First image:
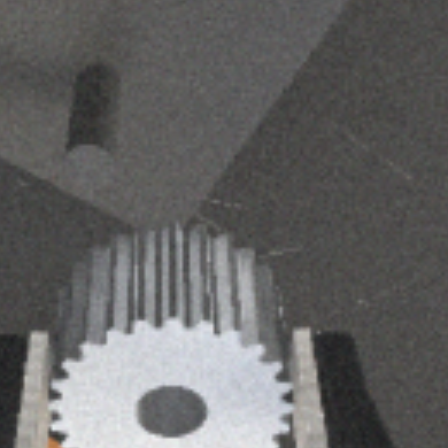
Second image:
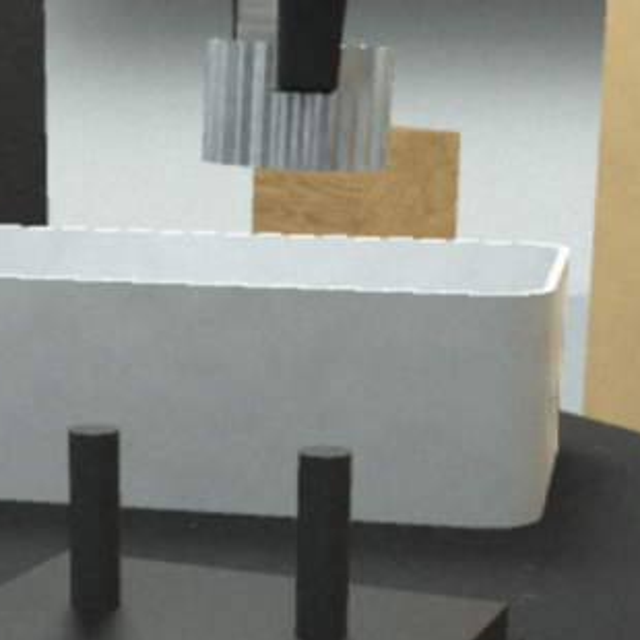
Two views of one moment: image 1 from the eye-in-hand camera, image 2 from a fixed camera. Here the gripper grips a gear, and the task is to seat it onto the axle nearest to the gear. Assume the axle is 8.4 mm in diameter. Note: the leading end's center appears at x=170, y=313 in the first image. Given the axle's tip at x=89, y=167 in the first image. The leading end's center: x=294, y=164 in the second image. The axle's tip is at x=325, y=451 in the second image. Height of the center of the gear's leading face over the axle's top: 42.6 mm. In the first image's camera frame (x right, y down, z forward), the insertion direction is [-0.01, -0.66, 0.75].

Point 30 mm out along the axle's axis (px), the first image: x=77, y=276
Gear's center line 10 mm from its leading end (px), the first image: x=170, y=365
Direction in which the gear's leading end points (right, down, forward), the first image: [-0.02, -0.69, 0.73]
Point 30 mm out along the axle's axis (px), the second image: x=329, y=256
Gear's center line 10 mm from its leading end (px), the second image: x=297, y=98
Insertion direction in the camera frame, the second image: [-0.01, 0.96, 0.28]
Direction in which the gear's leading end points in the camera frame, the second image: [-0.05, 0.96, 0.27]
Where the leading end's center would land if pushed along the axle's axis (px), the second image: x=289, y=434
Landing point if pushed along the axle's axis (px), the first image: x=169, y=150

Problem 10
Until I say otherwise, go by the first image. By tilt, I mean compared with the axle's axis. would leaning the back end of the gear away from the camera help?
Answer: no

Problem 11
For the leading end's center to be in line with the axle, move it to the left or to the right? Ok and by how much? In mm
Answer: Left, 13 mm

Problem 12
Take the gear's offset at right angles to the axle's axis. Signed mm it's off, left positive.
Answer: -13 mm

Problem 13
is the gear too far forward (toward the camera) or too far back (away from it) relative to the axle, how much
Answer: too far forward, 4 mm

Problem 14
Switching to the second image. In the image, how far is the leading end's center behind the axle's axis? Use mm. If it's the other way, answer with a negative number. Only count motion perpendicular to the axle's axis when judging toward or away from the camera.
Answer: 12

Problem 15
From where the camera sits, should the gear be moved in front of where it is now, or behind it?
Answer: in front
